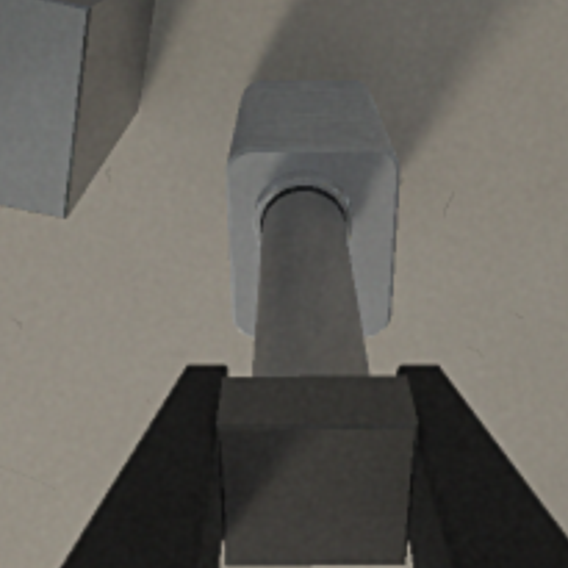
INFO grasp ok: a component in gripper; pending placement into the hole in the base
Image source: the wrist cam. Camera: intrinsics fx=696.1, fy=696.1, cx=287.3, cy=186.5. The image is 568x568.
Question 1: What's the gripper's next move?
It's lined up and straight, so slide it straight in.
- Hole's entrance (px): (303,225)
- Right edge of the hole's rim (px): (346,223)
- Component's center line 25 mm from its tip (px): (306,287)
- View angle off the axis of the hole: 26.6 degrees
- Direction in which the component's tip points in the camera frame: [0.00, -0.40, 0.92]
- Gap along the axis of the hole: 1.5 mm
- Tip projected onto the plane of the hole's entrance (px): (303,225)
